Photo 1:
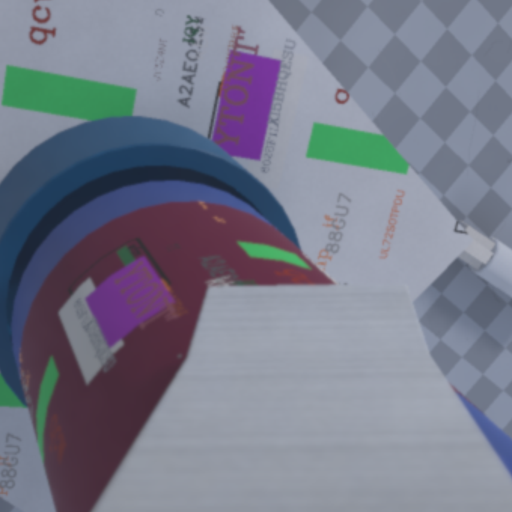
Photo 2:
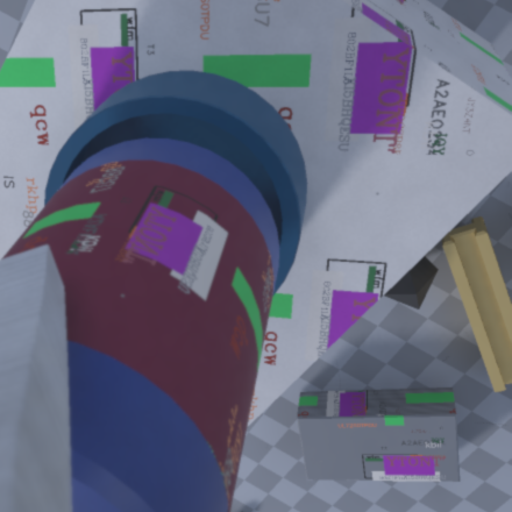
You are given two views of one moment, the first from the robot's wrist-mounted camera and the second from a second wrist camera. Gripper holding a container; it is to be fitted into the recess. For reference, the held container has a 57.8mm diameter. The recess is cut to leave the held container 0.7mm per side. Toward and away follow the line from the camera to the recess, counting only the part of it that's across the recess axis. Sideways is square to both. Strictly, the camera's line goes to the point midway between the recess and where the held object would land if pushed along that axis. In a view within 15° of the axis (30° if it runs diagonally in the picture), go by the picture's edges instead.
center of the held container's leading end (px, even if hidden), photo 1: (161, 321)
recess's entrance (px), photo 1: (153, 305)
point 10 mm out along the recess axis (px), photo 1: (164, 323)
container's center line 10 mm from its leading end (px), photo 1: (173, 340)
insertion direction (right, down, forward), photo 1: [-0.34, -0.41, 0.84]
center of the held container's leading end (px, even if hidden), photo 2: (160, 247)
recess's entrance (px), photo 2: (165, 225)
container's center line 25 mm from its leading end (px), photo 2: (137, 295)
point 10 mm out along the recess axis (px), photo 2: (157, 240)
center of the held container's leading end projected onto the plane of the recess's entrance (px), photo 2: (170, 228)
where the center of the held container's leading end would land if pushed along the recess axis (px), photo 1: (148, 300)

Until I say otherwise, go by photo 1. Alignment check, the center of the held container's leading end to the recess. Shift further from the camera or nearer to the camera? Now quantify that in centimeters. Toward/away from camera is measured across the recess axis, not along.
0.15 cm further

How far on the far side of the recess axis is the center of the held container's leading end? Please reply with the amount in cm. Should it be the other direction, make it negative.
-0.15

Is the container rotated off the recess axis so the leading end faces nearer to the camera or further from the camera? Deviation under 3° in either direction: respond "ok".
ok
